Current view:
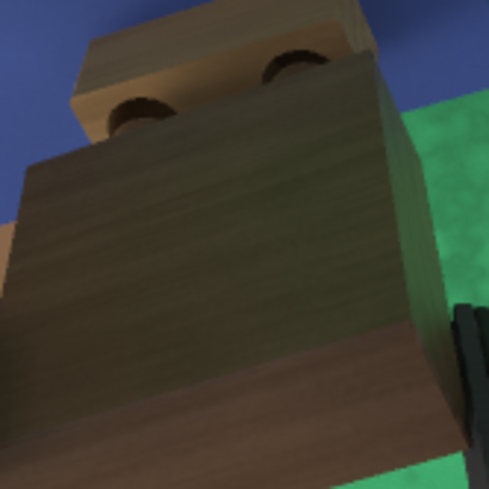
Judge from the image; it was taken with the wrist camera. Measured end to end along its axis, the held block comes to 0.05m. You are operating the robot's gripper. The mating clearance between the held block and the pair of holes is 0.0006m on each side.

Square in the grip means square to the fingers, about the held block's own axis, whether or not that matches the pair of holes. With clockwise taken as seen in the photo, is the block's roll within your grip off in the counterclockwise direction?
Yes
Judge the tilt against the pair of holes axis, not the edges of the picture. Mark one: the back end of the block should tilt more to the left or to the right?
left
